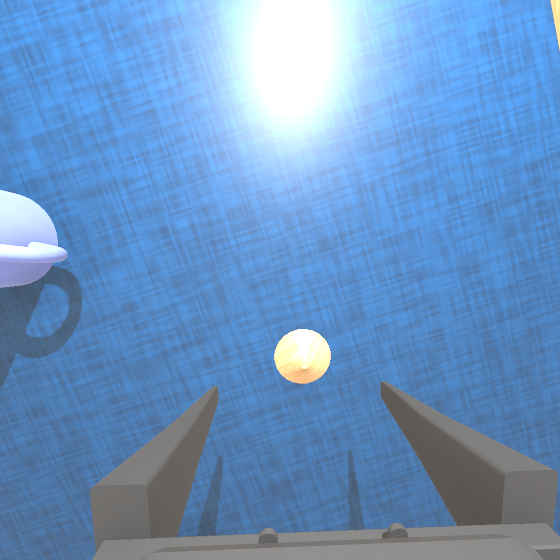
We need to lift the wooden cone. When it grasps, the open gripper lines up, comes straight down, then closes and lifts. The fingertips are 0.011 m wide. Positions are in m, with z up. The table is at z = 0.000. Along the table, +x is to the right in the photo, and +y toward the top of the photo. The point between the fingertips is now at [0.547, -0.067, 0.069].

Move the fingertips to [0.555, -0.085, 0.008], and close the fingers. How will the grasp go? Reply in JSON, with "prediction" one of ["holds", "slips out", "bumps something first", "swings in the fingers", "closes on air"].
{"prediction": "slips out"}
